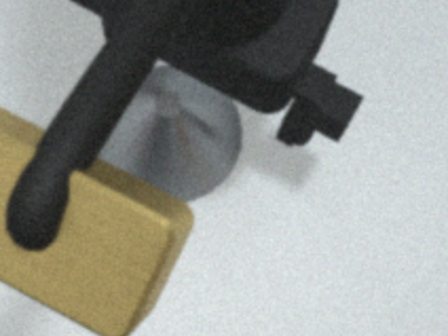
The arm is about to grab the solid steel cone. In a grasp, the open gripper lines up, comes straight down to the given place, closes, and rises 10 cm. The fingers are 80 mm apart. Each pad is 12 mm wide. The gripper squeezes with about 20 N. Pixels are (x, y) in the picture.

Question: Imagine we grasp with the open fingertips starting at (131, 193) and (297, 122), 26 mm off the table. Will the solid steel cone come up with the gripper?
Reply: No
